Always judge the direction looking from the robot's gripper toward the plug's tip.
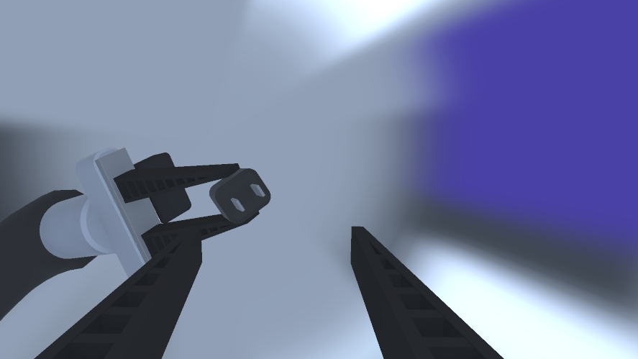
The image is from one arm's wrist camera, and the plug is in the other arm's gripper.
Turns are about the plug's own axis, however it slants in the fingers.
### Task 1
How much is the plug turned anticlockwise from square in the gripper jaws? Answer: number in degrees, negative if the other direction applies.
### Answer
-10
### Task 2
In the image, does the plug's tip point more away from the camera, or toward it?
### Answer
toward
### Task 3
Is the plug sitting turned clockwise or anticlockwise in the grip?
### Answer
clockwise
